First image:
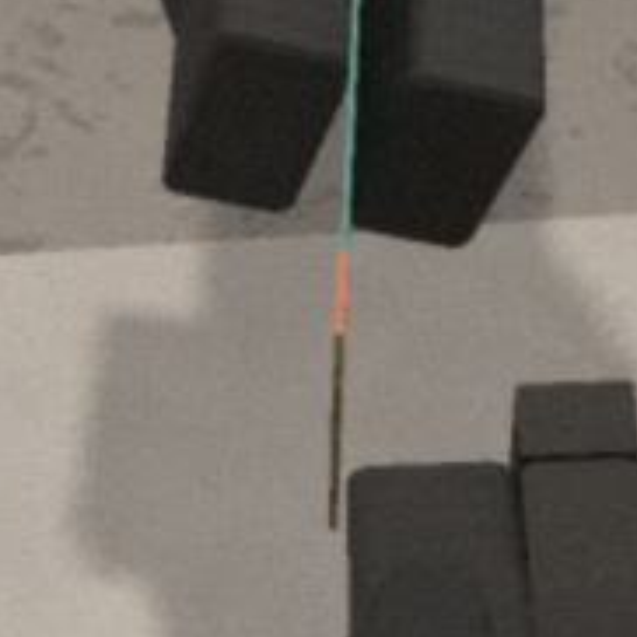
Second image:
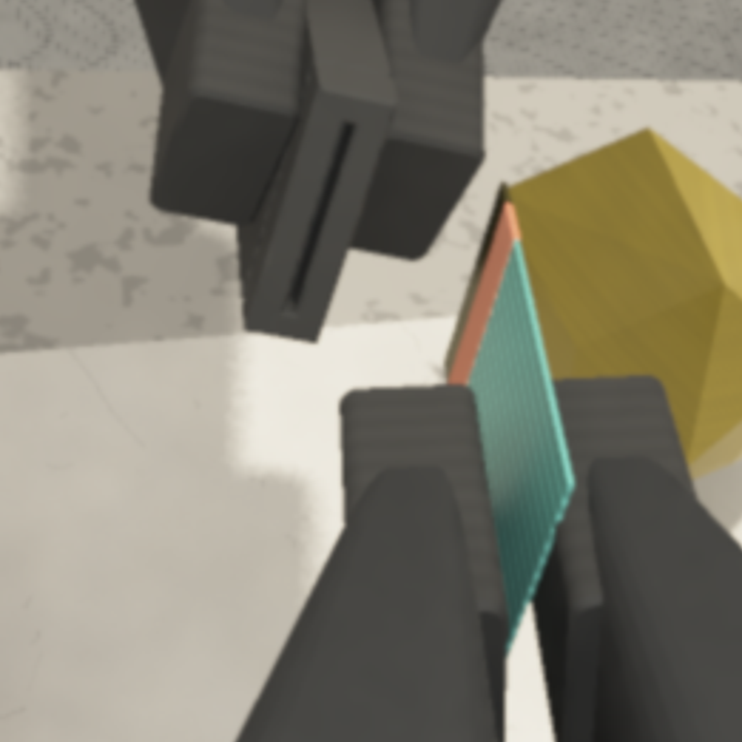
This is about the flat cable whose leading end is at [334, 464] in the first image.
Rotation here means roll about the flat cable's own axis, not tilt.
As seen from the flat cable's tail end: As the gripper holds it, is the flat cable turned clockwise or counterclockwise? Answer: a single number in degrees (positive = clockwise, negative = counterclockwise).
+15
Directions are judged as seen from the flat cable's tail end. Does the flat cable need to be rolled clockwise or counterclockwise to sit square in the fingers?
Counterclockwise
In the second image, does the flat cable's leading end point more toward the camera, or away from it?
Away
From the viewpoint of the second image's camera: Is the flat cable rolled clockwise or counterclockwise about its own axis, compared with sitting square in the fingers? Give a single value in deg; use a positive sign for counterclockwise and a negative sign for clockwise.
-15
